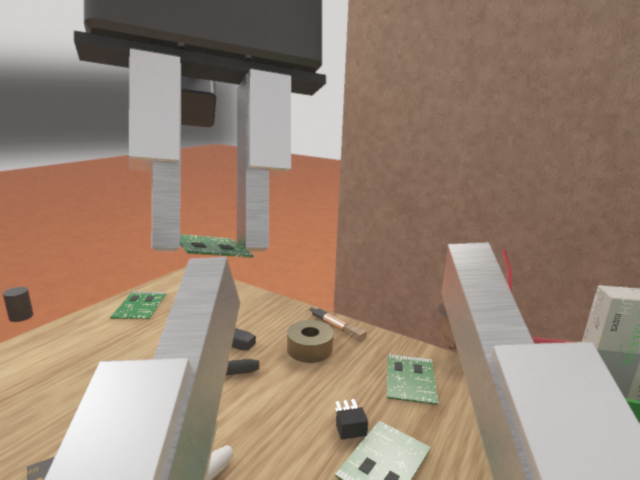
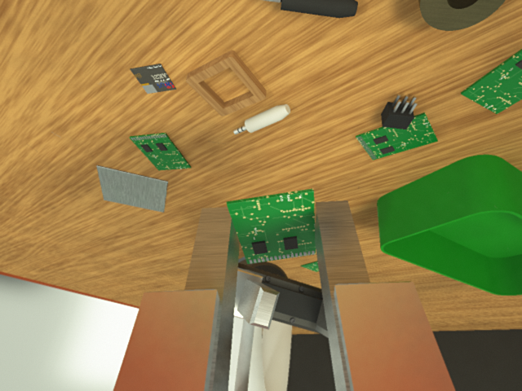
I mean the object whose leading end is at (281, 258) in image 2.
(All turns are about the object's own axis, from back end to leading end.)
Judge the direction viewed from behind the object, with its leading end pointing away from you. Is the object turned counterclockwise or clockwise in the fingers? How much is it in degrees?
5° counterclockwise
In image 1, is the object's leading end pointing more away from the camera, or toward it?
toward
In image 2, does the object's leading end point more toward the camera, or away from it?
away
